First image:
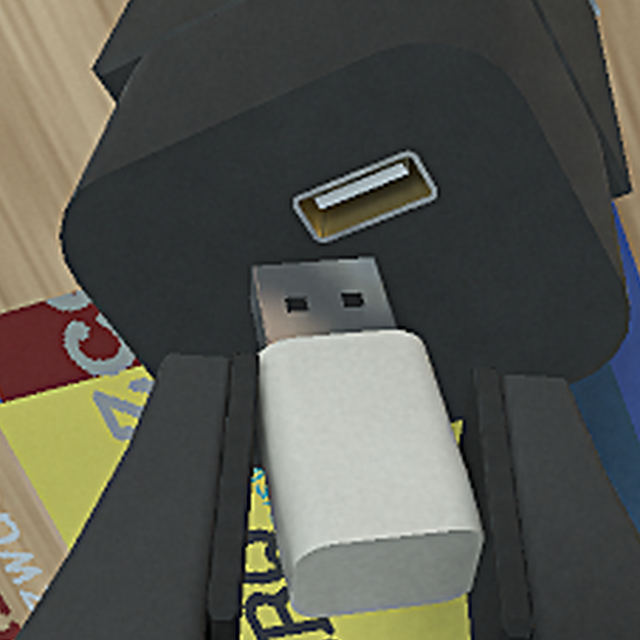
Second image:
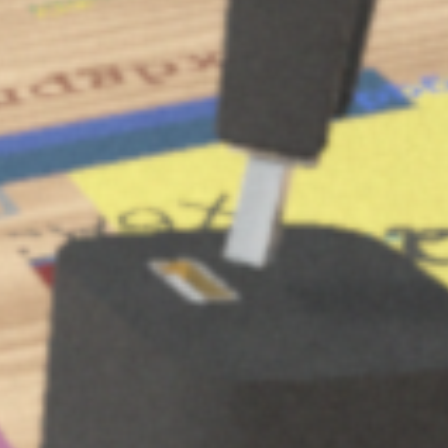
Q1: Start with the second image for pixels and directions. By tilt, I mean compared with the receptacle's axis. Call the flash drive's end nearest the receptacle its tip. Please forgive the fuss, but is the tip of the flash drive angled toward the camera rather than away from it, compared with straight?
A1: Yes
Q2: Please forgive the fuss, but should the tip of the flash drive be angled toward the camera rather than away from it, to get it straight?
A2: No
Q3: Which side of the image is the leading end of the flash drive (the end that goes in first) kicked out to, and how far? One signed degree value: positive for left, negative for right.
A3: 8°
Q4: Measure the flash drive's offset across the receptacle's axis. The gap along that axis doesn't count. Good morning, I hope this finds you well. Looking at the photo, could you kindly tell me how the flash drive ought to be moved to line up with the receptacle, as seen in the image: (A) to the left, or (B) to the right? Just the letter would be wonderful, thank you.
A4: A
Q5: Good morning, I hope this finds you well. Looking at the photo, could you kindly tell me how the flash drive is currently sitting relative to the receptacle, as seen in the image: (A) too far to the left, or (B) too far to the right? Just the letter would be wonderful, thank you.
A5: B
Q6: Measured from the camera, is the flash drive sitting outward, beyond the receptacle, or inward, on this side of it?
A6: Inward
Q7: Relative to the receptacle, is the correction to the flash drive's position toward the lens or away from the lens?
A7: Away from the lens
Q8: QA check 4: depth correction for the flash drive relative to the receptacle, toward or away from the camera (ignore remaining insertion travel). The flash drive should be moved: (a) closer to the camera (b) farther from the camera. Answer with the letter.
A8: b
